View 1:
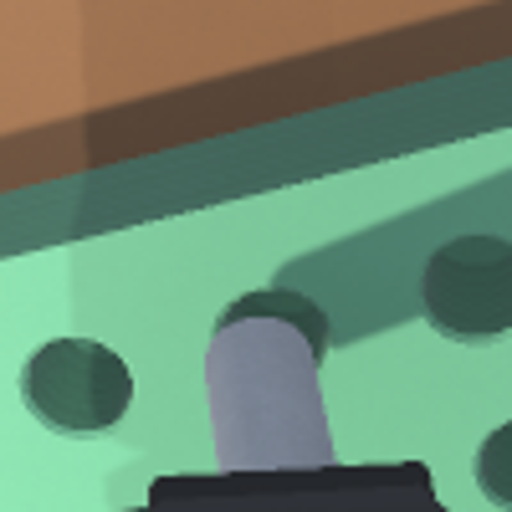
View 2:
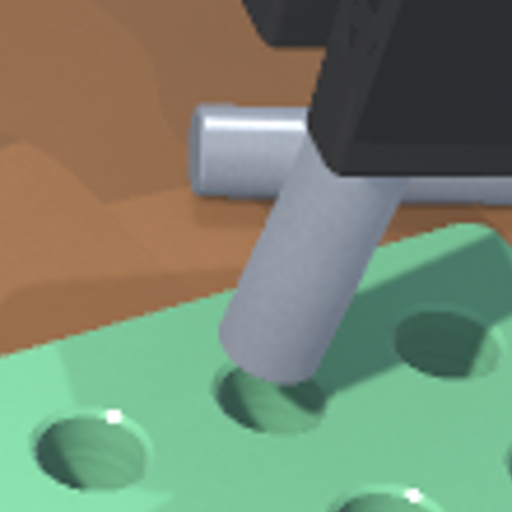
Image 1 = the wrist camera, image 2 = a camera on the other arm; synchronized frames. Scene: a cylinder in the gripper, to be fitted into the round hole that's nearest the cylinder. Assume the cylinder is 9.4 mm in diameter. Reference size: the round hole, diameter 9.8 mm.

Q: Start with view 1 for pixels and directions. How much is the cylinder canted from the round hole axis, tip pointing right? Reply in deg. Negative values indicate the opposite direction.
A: -12
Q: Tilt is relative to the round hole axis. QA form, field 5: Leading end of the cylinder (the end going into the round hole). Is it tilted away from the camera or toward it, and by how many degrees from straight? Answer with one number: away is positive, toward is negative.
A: -4°
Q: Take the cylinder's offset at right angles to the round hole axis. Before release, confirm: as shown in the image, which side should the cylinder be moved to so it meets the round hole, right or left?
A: Right
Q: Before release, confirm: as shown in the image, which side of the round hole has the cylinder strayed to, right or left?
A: Left
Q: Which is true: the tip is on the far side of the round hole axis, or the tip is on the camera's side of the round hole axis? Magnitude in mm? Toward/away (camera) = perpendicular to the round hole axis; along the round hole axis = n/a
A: 0 mm
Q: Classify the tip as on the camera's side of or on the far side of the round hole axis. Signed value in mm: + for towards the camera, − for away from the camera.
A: 0
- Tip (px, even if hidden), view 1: (257,359)
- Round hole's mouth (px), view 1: (274,341)
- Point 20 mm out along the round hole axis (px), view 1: (252,458)
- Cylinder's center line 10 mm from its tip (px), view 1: (270,427)
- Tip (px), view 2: (267,348)
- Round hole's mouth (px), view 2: (273,393)
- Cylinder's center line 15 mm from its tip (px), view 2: (324,228)
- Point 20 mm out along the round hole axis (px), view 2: (301,218)
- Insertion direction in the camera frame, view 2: [-0.03, 0.82, 0.57]
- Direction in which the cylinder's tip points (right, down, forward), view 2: [-0.23, 0.75, 0.62]
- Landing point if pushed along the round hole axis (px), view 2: (260,389)
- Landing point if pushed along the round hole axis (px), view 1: (263,334)
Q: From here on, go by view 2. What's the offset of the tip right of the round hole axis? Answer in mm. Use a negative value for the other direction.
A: -1
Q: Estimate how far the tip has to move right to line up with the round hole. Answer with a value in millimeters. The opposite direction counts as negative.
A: 1
